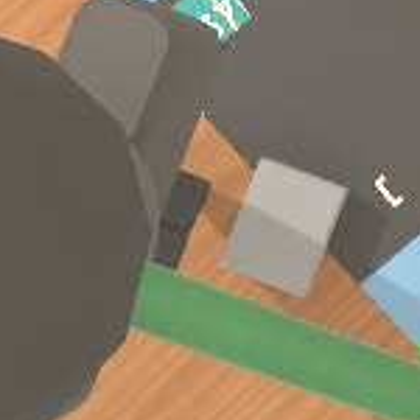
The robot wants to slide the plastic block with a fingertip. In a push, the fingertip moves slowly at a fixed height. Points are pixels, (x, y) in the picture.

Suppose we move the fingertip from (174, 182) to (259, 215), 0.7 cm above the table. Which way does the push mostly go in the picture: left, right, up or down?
right

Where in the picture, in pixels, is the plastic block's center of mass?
(284, 226)

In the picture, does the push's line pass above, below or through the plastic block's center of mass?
Through it

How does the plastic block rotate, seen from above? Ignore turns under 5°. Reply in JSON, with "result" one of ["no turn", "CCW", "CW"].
{"result": "no turn"}
